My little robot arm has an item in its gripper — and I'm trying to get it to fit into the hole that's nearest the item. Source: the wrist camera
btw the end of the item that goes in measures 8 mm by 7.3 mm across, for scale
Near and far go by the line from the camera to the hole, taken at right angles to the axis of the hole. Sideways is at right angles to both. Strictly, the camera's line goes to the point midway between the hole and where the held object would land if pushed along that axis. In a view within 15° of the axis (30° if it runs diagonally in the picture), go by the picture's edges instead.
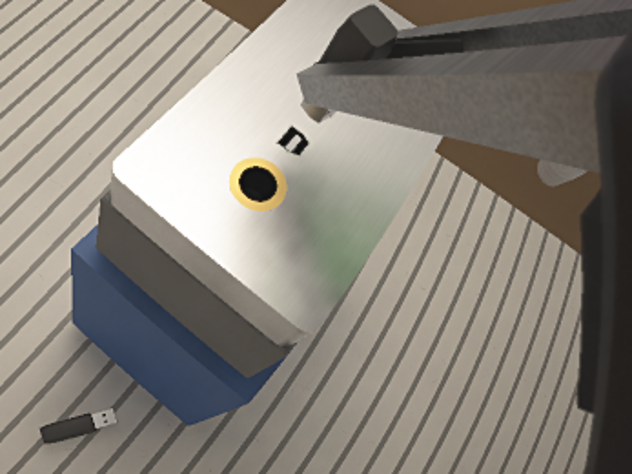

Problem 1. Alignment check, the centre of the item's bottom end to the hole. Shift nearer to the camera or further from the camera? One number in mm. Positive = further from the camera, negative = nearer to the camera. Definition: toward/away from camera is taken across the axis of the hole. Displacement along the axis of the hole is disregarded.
1
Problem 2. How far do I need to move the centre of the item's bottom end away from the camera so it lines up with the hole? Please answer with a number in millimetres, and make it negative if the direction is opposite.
1
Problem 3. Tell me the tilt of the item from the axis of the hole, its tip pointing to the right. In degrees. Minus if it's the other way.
-3
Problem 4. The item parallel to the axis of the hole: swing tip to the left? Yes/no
no
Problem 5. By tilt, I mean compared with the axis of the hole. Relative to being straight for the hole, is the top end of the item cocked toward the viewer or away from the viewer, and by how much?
Toward the viewer, 5°
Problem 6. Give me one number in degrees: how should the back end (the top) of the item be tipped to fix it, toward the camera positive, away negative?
-5°
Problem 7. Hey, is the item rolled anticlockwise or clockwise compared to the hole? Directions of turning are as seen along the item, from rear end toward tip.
clockwise
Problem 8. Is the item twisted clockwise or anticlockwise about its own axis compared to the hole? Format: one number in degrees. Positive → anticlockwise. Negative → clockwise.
-17
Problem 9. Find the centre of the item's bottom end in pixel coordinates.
(318, 109)
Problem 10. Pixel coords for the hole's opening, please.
(294, 141)
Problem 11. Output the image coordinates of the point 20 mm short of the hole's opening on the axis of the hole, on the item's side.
(315, 105)
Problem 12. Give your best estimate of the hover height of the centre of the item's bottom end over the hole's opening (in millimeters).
20
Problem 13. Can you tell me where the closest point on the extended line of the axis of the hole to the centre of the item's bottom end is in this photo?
(315, 105)
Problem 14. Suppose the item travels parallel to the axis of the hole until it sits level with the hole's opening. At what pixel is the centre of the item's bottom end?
(296, 145)
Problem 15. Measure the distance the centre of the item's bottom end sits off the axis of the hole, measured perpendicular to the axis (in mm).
1
